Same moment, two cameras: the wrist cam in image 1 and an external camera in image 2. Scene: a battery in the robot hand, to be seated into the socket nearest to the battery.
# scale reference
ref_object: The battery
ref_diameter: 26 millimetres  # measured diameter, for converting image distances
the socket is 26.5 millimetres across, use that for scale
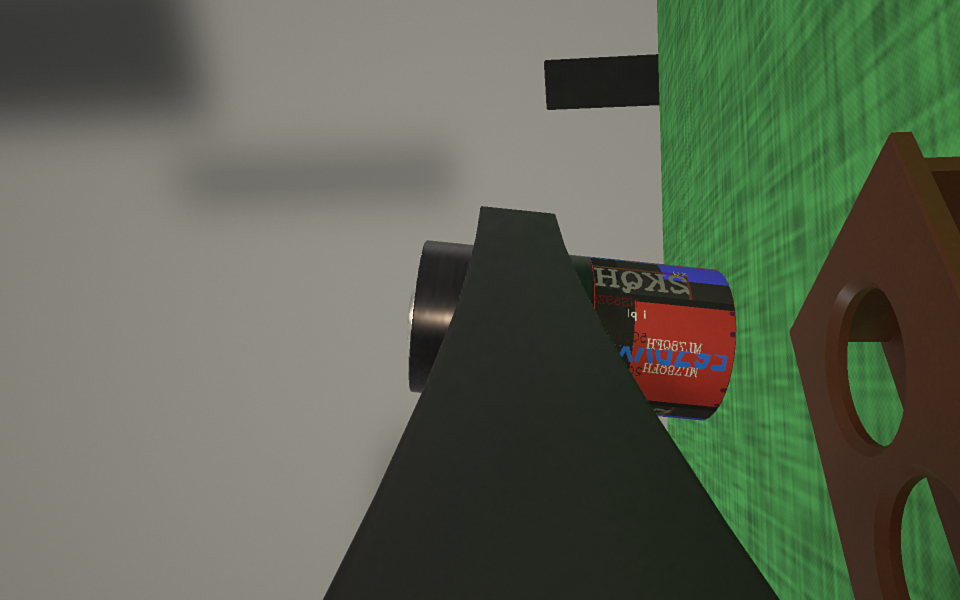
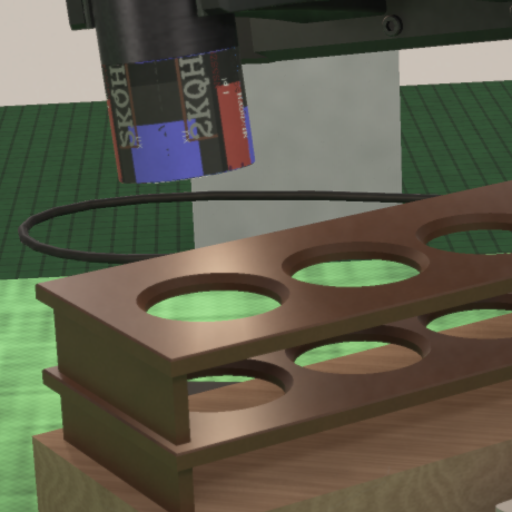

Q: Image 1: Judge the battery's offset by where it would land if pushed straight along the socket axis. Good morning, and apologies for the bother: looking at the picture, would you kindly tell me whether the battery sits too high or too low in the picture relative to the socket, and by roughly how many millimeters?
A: Too high, by 3.6 mm

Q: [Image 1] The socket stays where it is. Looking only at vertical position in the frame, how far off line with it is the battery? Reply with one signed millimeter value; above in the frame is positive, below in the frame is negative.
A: +3.6 mm

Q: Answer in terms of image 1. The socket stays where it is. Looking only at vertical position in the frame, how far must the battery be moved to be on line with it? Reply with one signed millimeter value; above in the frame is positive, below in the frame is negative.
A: -3.6 mm

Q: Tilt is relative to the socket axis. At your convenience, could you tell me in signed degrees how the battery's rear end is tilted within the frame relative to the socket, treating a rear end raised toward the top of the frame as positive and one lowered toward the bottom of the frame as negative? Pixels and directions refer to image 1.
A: +5°

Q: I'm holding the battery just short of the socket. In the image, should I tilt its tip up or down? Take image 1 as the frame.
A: Up

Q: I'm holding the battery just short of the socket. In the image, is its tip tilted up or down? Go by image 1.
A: Down

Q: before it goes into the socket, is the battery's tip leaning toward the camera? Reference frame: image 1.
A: no

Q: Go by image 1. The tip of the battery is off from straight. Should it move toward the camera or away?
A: toward

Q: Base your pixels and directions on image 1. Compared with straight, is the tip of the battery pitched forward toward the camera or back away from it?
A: The tip is pitched back away from the camera.
